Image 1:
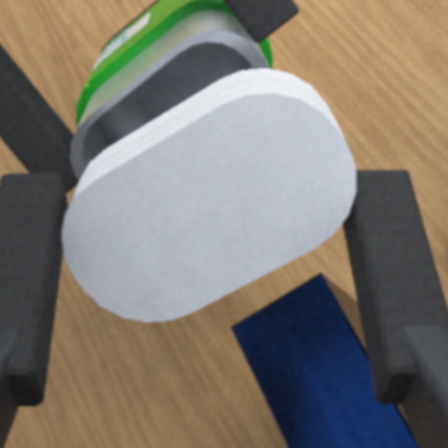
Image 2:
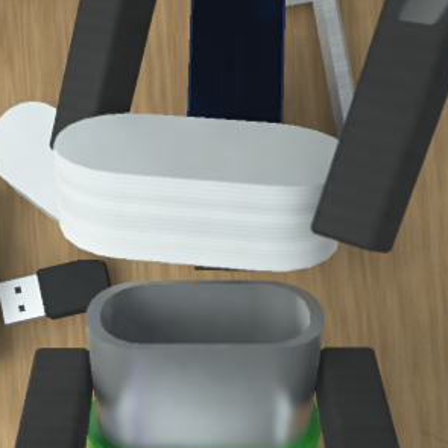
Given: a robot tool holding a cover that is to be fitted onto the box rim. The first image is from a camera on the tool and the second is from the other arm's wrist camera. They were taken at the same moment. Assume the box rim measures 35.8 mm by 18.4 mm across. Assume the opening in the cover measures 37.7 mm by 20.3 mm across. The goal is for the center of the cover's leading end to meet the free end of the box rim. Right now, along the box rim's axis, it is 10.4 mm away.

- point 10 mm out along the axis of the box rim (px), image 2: (205, 253)
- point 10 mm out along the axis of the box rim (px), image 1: (169, 144)
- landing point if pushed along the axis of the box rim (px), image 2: (198, 285)
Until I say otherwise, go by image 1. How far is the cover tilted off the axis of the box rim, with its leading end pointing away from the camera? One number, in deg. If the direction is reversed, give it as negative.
-1
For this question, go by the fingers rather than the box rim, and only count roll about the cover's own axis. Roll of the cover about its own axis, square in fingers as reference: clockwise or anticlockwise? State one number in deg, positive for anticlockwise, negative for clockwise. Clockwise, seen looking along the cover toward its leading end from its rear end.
32
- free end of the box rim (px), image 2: (204, 312)
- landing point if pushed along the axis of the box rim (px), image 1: (204, 156)
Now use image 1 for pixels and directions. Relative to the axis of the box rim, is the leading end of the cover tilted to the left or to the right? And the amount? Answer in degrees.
2° right
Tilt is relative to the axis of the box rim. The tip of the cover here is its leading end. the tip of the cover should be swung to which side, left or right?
left
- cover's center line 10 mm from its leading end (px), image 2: (202, 162)
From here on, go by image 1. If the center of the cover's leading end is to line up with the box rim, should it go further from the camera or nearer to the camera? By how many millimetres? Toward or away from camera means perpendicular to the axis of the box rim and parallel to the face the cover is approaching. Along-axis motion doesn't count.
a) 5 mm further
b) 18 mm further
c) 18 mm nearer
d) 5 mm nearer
d
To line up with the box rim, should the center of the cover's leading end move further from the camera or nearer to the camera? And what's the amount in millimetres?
5 mm nearer
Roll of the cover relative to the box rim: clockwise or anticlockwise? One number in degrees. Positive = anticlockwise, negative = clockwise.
-6
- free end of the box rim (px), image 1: (170, 124)
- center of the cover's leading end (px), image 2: (199, 226)
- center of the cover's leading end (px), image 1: (205, 179)
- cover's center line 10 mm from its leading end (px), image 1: (205, 208)
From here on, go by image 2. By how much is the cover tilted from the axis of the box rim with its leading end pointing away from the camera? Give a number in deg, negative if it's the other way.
0
